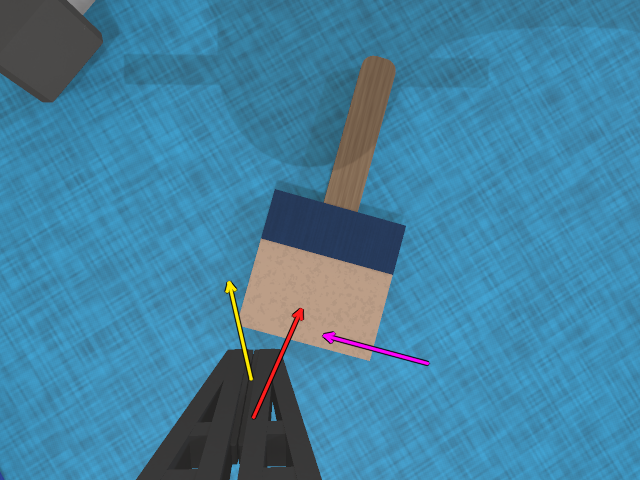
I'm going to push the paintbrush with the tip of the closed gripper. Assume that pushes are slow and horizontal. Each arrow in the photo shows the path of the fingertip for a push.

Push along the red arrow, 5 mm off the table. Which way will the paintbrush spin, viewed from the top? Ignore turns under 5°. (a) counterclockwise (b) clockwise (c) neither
c
